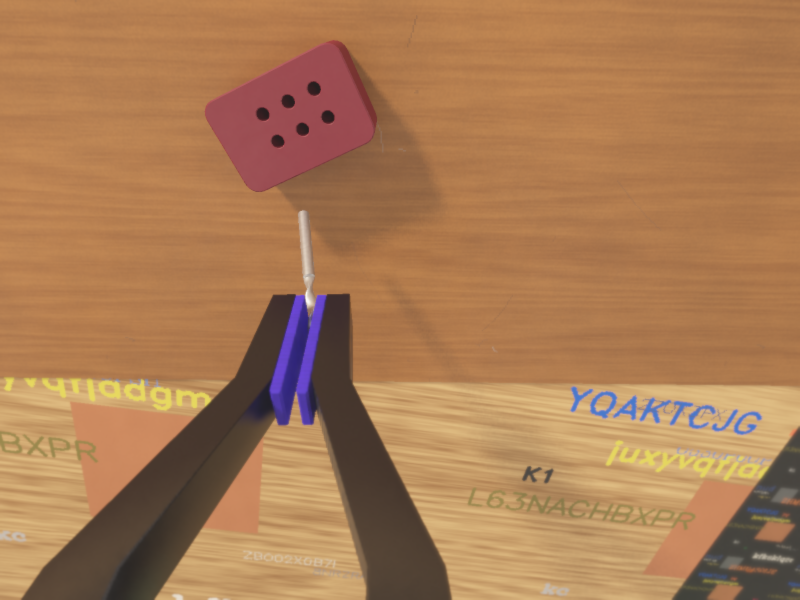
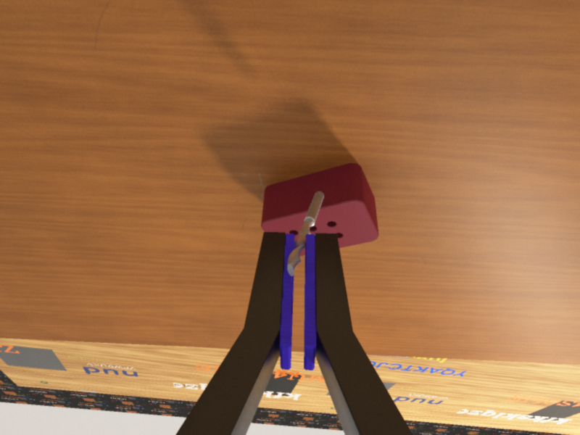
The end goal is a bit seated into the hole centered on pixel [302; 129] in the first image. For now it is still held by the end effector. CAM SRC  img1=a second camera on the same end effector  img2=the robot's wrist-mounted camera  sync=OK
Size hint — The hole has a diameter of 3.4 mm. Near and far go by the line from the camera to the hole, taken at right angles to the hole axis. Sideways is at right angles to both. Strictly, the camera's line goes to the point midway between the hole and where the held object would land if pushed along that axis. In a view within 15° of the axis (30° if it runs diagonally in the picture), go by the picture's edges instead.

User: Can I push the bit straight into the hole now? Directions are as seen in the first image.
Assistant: No. Swing the bit's back end 24° to the left and 19° toward the viewer, pivoting on its leading end. Move the bit 12 mm to the left and 19 mm toward the viewer. Then slide it straight in.
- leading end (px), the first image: (303, 213)
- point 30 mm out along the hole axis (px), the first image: (279, 156)
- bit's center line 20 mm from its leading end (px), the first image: (308, 271)
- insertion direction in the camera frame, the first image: [-0.01, -0.48, 0.87]
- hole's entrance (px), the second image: (312, 228)
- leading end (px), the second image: (319, 195)
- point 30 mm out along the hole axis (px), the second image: (311, 302)
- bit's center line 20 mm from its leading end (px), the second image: (310, 219)
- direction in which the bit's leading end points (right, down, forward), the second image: [0.19, -0.38, 0.90]
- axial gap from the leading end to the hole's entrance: 3 mm
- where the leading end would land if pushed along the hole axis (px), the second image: (319, 189)
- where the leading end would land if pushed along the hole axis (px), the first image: (305, 210)
